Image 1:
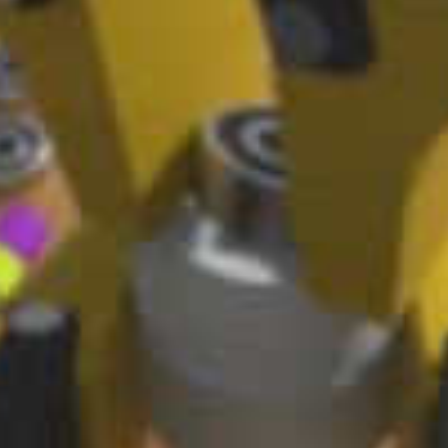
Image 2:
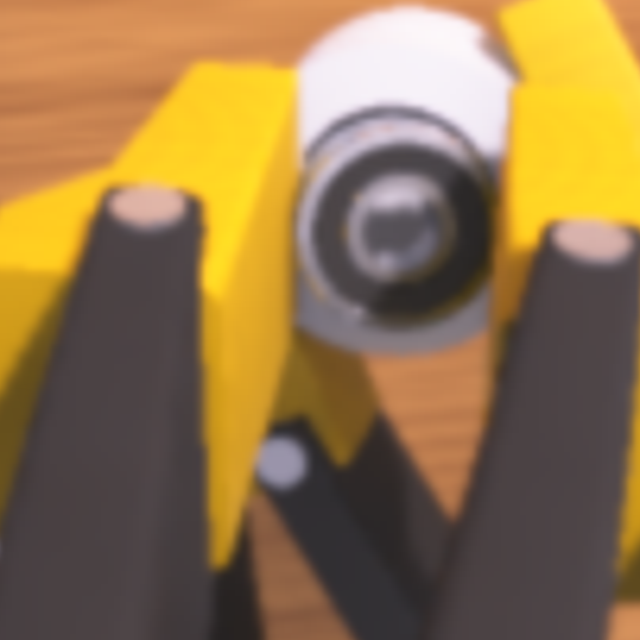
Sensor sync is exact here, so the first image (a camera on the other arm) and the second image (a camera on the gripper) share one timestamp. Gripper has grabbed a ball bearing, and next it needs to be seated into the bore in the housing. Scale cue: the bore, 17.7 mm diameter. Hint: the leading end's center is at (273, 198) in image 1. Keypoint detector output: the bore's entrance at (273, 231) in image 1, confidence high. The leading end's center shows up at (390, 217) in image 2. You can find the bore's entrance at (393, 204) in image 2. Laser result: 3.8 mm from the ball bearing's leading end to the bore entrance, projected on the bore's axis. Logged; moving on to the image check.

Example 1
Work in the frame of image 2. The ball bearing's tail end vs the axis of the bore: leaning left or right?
right
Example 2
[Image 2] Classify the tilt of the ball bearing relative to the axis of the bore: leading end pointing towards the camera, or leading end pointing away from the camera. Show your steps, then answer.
Leading end at (390, 217)
10 mm back along its center line: (409, 240)
If it were straight, that would be at (380, 252)
The difference has a component of 18.1 px towards the camera
At about 12.47 px/mm, that's 18.1 / 12.47 = 1.5 mm
Its tail end leans asin(1.5 / 10) = 9° that way, so its leading end points away from the camera
=> away
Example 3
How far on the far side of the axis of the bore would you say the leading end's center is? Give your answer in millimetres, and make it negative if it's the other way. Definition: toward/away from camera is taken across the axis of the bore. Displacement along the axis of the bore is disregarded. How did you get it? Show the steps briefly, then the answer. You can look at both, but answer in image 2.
Image 2: leading end at (390, 217), bore at (393, 204)
Image 1: leading end at (273, 198), bore at (273, 231)
Let g be the gap along the axis, d the offset away from image 2's camera, and s the offset to the right in image 2
s ≈ 0.1 mm
In image 2 it looks 1.1 mm out along the axis: 0.27 g + 0.96 d = 1.1
In image 1 it looks 3.1 mm out along the axis: 0.85 g - 0.39 d - 0.36 s = 3.1
Solving: g = 3.7 mm, d = 0.1 mm
=> +0.1
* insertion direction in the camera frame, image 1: [0.02, 0.80, 0.60]
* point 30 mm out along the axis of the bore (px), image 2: (359, 323)
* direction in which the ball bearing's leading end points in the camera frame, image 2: [-0.11, -0.16, 0.98]
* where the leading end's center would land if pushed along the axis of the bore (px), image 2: (394, 205)
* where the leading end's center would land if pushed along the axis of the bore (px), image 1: (273, 231)
